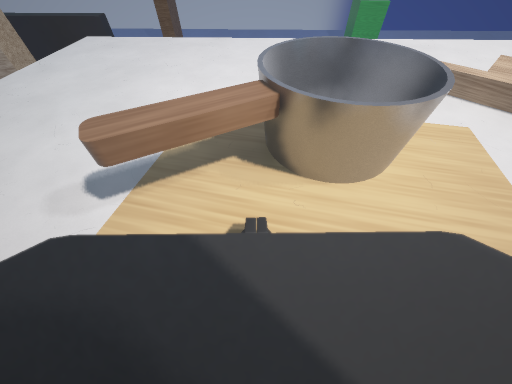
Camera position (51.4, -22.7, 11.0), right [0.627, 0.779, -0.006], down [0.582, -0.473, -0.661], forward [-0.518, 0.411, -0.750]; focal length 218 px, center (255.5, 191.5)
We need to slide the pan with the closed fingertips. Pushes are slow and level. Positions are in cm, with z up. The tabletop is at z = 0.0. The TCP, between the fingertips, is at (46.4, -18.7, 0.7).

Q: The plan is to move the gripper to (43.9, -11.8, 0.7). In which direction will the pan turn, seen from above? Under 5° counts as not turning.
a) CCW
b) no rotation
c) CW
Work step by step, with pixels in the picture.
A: The push goes from (256, 228) to (307, 155).
In the picture, it goes mostly up.
The center of mass is at (326, 115). Projected to the push's height, it's at (321, 134).
The push's line passes through the center of mass.
Pushing up, through the center of mass, slides it with almost no turn.
Answer: b

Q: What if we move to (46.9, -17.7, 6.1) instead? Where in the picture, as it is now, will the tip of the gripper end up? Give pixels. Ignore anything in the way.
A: (285, 144)

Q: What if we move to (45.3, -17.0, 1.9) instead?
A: (267, 188)

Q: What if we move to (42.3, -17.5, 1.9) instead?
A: (229, 165)
